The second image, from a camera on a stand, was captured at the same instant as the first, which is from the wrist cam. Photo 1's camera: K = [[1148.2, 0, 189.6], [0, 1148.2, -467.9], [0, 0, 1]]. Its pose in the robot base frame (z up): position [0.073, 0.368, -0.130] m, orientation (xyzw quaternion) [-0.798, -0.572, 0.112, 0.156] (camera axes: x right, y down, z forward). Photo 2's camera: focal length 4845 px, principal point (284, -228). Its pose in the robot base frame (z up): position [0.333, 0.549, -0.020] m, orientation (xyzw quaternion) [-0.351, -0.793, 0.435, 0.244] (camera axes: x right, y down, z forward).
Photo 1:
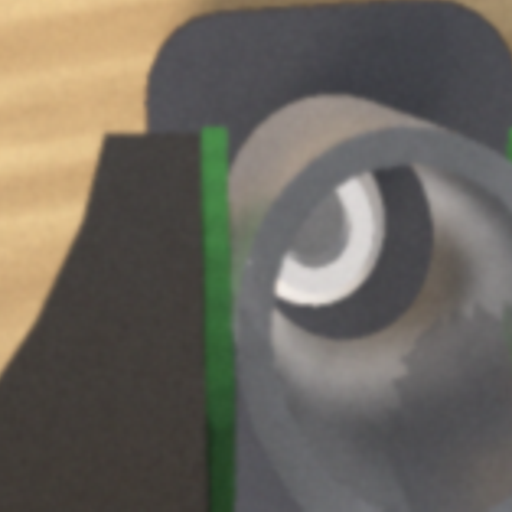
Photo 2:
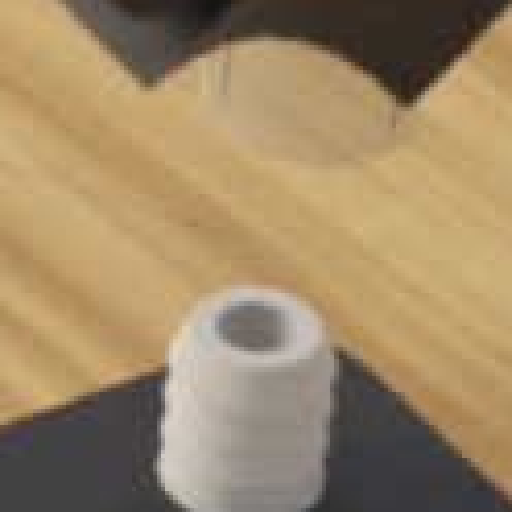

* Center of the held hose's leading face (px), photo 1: (338, 226)
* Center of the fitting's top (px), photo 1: (313, 224)
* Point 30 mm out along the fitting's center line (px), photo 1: (362, 313)
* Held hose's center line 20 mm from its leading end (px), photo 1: (381, 282)
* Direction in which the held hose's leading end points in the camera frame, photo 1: [0.00, 0.40, 0.92]
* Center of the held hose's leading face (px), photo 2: (309, 105)
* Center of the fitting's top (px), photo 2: (256, 326)
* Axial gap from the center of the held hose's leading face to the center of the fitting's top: 0.020 m
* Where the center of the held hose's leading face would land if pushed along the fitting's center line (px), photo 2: (288, 316)
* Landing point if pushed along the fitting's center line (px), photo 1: (311, 185)
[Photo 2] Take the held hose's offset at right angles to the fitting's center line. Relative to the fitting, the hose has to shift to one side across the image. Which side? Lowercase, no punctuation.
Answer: left
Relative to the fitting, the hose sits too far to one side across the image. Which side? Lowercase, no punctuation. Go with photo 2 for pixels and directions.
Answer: right
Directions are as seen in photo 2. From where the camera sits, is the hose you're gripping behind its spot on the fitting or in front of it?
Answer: Behind
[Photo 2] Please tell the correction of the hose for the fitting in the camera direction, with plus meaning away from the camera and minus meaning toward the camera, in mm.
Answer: -2 mm
